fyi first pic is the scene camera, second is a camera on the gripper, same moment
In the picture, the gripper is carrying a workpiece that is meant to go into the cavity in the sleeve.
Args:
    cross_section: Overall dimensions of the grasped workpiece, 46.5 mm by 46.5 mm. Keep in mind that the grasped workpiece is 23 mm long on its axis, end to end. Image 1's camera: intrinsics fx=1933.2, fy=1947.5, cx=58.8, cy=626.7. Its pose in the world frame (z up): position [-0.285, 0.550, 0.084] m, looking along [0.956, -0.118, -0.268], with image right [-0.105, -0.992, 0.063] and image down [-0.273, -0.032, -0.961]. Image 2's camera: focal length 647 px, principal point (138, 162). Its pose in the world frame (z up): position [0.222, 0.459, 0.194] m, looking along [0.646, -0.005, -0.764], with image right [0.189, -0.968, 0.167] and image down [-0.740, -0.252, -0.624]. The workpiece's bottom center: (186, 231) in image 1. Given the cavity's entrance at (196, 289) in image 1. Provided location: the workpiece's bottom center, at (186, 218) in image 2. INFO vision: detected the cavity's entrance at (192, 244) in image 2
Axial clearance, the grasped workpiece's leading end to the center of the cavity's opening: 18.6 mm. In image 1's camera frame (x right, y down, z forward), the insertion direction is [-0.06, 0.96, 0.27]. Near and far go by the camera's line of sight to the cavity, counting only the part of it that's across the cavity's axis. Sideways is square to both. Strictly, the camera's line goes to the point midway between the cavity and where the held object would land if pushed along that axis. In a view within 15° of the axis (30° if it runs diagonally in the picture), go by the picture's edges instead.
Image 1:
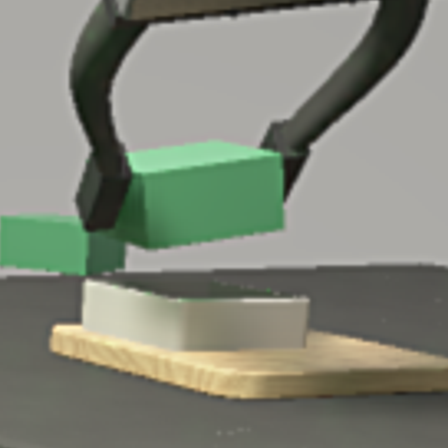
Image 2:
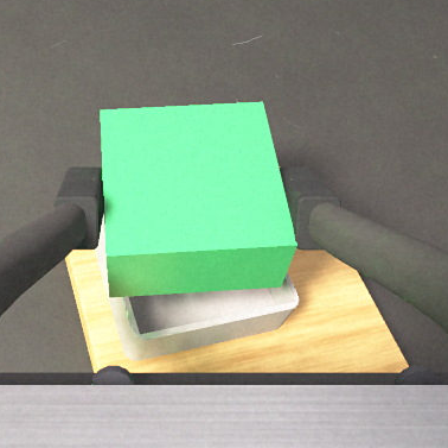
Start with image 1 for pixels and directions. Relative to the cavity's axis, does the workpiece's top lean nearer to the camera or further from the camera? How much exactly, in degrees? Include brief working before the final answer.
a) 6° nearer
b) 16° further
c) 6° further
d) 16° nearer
If it were straight, the workpiece would be seen about 86° from end-on
It's seen about 80° from end-on
Its top leans 86 - 80 = 6° nearer to the camera, so its bottom points further from the camera
Answer: a

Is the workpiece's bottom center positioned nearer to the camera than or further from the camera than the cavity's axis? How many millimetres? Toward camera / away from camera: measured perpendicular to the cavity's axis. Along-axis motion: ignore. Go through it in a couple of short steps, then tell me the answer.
Image 1: bottom at (186, 231), cavity at (196, 289)
Image 2: bottom at (186, 218), cavity at (192, 244)
Let g be the gap along the axis, d the offset away from image 1's camera, and s the offset to the right in image 1
s ≈ -4.9 mm
In image 1 it looks 18.0 mm out along the axis: 1.0 g + 0.09 d = 18.0
In image 2 it looks 5.9 mm out along the axis: 0.57 g + 0.82 d + 0.02 s = 5.9
Solving: g = 18.5 mm, d = -5.5 mm
Answer: nearer, 5.5 mm

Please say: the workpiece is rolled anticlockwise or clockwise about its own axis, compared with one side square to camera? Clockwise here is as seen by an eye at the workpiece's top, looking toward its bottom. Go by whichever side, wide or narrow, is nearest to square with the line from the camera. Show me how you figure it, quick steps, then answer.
Across its bottom, its midline runs from (118, 241) to (251, 220)
Square to the camera, that would run from (113, 236) to (259, 225)
So it's rolled about 24° anticlockwise
Answer: anticlockwise

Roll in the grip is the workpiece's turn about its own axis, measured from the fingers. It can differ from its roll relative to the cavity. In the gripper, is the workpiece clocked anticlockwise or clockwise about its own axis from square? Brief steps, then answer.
Across its bottom, its midline runs from (118, 241) to (251, 220)
Square in the fingers, that would run from (117, 240) to (253, 221)
So it's rolled about 4° anticlockwise
Answer: anticlockwise

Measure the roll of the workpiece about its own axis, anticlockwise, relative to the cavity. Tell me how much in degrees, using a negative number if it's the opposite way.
-13

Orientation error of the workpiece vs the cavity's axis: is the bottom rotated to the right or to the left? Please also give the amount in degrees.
right, 8°

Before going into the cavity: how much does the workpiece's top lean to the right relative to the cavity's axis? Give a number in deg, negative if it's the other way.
-8
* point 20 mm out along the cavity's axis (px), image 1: (201, 226)
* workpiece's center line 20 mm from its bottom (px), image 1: (182, 166)
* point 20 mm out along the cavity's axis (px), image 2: (208, 208)
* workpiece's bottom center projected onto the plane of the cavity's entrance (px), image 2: (172, 252)
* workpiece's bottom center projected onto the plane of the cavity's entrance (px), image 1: (181, 290)

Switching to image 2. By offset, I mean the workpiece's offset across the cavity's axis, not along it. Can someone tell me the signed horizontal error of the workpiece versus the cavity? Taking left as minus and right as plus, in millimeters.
-4.9 mm
